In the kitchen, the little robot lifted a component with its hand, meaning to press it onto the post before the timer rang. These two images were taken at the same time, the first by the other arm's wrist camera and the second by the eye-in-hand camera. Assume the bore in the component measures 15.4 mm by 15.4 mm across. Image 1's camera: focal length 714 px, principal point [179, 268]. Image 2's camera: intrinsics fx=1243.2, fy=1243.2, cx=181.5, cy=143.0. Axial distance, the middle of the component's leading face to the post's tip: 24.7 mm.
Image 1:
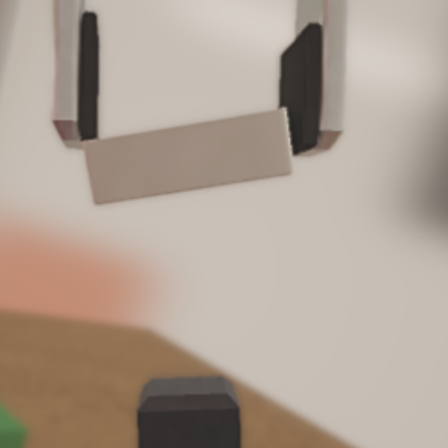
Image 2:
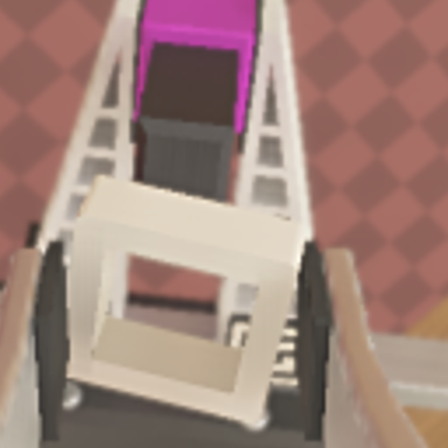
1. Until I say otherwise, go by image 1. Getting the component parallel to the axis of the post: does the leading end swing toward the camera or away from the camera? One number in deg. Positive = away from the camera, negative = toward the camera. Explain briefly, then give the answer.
If it were straight, the component would be seen about 92° from end-on
It's seen about 86° from end-on
Its back end leans 92 - 86 = 6° toward the camera, so its leading end points away from the camera
So: -6
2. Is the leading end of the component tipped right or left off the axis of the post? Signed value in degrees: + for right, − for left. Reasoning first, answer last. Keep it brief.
Leading end at [195, 183]
10 mm back along its center line: [182, 100]
If it were straight, that would be at [193, 100]
The difference has a component of 10.3 px left
At about 8.3 px/mm, that's 10.3 / 8.3 = 1.2 mm
Its back end leans asin(1.2 / 10) = 7° that way, so its leading end points right
So: 7
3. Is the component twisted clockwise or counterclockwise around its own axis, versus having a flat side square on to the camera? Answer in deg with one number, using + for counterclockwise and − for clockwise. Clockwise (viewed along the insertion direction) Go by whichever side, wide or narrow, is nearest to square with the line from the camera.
-3
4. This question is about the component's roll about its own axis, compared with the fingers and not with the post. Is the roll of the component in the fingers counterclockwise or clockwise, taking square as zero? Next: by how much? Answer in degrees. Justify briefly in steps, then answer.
Across its leading end, its midline runs from [107, 197] to [286, 169]
Square in the fingers, that would run from [106, 198] to [284, 168]
So it's rolled about 8° clockwise
So: 8 deg clockwise
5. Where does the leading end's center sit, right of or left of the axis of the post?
right
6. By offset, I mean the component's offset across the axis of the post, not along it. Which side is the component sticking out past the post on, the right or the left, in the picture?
right
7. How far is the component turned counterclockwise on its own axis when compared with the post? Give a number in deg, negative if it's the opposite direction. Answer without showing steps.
-4
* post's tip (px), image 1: [187, 384]
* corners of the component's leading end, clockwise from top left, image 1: [91, 207], [120, 190], [279, 164], [295, 175]
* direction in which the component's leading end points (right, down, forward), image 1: [0.16, 0.97, 0.18]
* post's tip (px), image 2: [181, 170]
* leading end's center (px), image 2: [184, 279]
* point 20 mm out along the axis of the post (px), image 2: [169, 260]
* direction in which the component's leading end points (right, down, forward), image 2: [0.20, -0.54, 0.82]
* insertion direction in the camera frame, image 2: [0.06, -0.47, 0.88]
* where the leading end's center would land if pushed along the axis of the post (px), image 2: [197, 165]
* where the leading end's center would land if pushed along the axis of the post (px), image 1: [202, 382]
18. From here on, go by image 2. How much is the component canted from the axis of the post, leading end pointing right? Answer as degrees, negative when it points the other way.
7
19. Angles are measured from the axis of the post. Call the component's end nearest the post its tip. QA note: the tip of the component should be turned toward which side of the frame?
Left
